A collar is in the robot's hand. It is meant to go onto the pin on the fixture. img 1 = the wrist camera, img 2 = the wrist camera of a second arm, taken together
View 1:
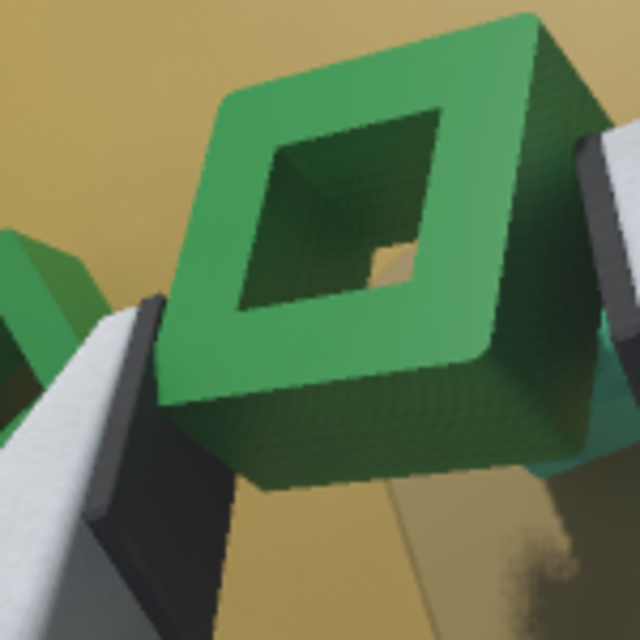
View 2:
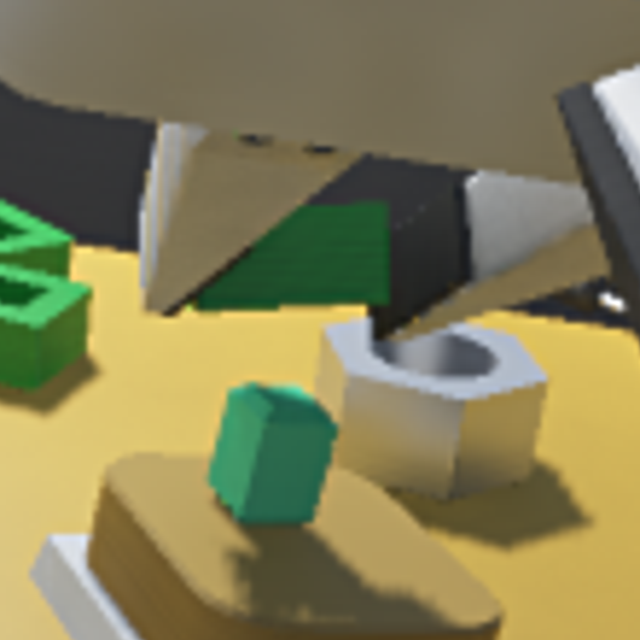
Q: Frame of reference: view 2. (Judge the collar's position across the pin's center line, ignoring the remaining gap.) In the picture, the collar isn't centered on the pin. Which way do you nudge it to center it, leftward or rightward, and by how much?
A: Rightward, 4.0 mm
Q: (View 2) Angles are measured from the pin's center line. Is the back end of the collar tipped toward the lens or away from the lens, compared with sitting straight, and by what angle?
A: Away from the lens, 14°
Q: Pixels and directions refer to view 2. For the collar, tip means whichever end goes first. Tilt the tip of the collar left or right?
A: Left
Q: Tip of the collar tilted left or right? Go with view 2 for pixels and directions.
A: Right
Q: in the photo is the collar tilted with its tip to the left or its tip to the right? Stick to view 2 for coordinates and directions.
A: right
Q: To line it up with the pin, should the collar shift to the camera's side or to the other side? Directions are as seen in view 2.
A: the other side
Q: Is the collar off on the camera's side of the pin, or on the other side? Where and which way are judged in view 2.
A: the camera's side
